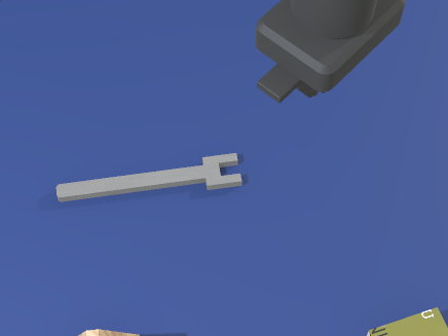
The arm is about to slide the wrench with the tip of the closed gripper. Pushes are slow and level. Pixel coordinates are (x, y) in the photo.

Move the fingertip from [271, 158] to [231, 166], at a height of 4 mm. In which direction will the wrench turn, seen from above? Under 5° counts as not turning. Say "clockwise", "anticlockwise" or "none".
none
